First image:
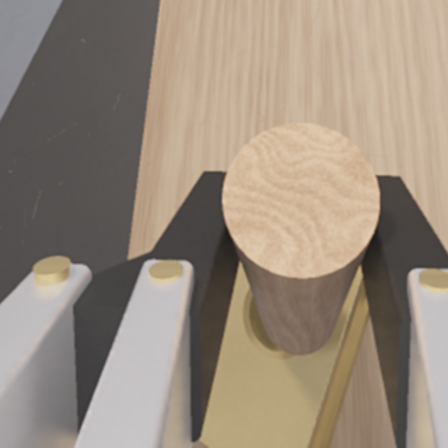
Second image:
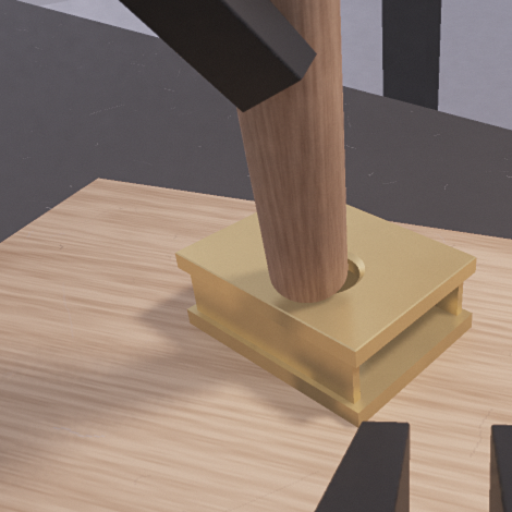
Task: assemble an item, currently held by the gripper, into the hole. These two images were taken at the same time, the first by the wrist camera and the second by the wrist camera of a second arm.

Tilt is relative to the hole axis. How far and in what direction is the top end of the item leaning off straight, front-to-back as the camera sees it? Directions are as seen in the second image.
21° toward the camera

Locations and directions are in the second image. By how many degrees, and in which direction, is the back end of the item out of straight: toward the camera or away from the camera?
21°, toward the camera

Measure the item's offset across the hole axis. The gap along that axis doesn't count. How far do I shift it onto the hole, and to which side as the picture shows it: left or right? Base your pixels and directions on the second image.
4 mm to the right

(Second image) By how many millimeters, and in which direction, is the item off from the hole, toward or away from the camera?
8 mm toward the camera
